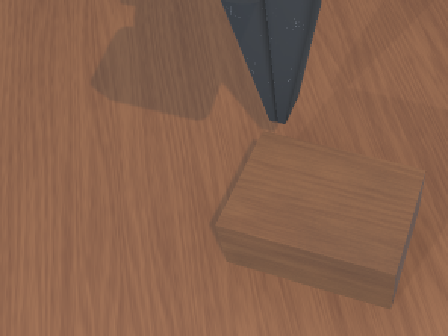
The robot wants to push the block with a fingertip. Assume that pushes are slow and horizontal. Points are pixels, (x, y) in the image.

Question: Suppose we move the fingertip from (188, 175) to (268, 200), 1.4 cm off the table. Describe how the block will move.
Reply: It slides along with almost no turn.
